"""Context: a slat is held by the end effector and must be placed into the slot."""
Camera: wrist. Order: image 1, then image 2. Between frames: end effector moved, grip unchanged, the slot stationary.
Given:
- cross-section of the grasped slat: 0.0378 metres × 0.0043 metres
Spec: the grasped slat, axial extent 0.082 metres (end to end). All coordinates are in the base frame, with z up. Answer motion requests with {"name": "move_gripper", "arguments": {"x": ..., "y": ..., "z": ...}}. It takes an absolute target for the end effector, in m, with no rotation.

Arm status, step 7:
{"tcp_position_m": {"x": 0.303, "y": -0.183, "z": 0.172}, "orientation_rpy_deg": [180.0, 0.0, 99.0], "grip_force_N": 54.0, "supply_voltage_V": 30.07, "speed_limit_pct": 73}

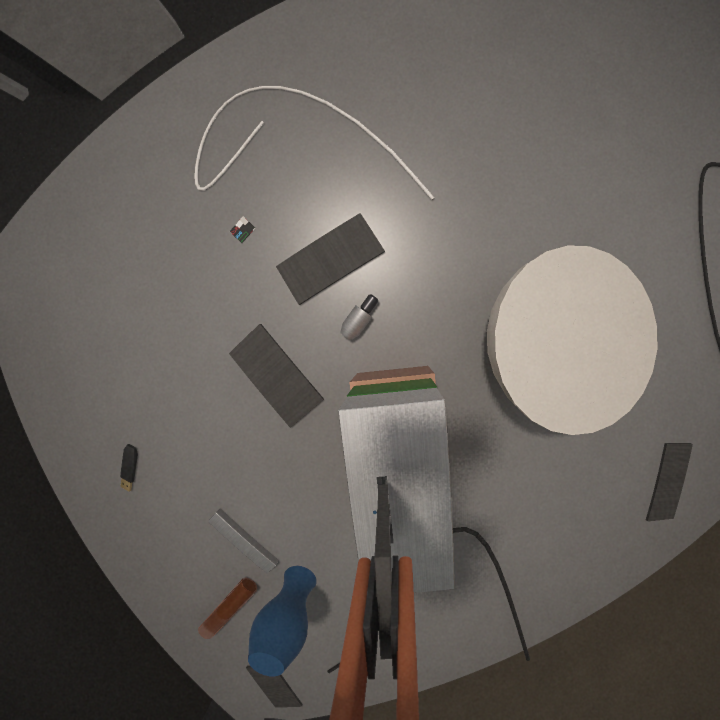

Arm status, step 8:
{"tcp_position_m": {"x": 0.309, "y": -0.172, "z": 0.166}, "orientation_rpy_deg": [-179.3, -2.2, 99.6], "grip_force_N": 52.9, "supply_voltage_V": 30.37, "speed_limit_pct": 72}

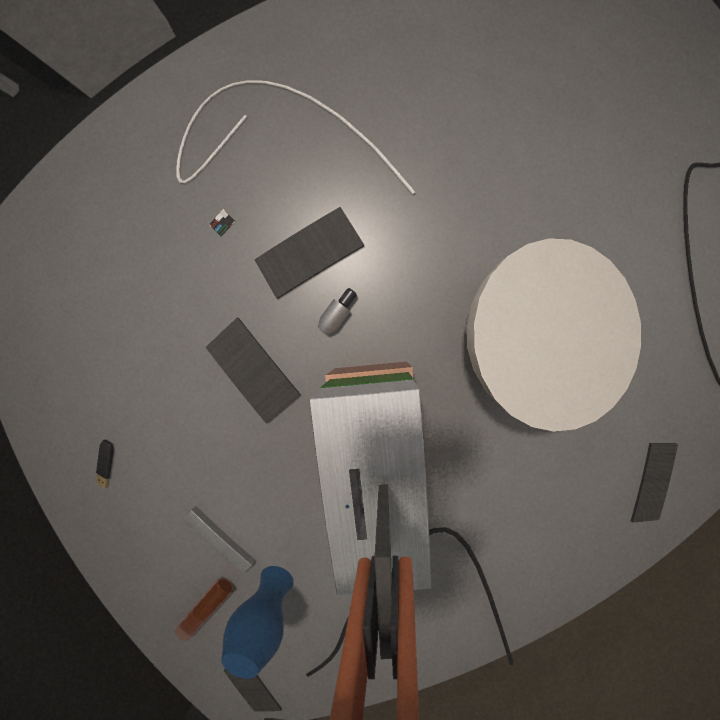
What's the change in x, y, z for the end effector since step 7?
{"x": 0.006, "y": 0.011, "z": -0.006}

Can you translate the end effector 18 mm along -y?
{"name": "move_gripper", "arguments": {"x": 0.309, "y": -0.190, "z": 0.166}}
